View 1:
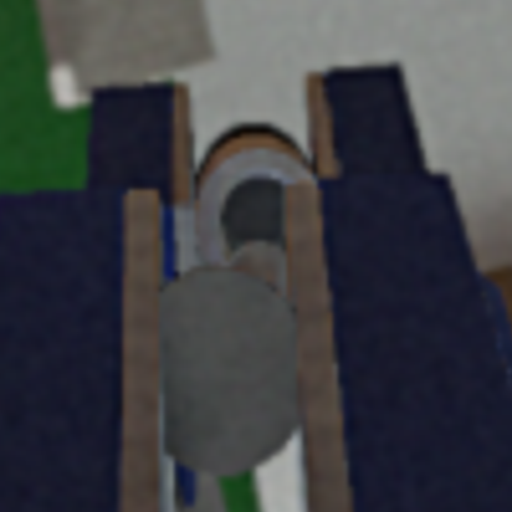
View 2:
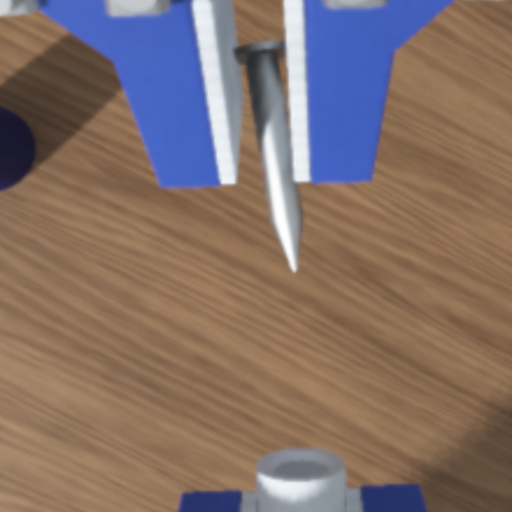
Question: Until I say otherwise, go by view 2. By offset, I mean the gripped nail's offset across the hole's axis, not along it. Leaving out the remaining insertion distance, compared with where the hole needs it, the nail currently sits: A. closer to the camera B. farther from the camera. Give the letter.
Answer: B

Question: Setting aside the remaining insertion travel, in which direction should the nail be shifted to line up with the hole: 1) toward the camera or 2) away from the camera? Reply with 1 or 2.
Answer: 1

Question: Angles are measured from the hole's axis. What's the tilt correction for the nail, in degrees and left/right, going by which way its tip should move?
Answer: 7° left
